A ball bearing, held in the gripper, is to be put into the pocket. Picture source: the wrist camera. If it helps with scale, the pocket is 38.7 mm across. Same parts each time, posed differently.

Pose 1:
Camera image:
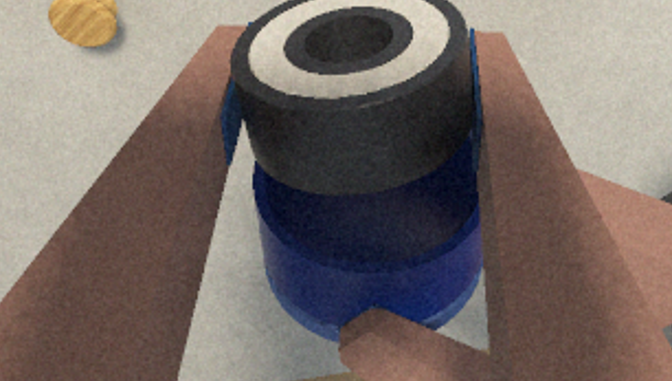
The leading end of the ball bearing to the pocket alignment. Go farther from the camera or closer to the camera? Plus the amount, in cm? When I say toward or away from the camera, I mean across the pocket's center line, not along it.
0.1 cm closer
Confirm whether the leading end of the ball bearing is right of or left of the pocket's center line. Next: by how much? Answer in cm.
0.2 cm left
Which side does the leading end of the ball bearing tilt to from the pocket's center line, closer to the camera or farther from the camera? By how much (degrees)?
10 deg closer
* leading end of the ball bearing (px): (362, 118)
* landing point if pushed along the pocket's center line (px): (363, 164)
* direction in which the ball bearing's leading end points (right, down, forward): [0.10, 0.85, 0.52]

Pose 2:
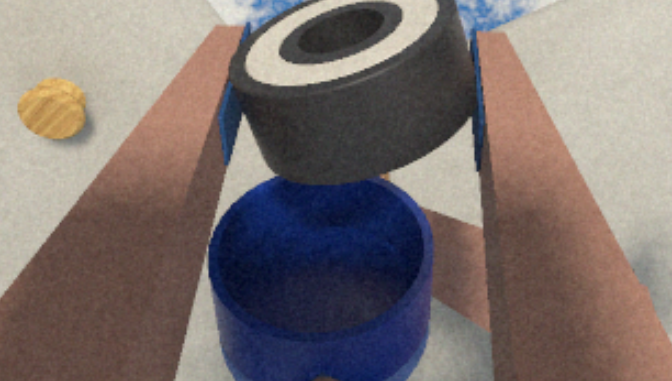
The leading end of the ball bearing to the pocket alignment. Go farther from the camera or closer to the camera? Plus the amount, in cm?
0.1 cm farther
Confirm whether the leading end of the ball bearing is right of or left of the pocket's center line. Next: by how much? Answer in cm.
0.9 cm right
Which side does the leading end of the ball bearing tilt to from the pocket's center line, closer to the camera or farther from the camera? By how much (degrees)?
10 deg closer
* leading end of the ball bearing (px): (369, 113)
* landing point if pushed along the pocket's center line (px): (370, 246)
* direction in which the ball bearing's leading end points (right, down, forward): [0.27, 0.87, 0.42]
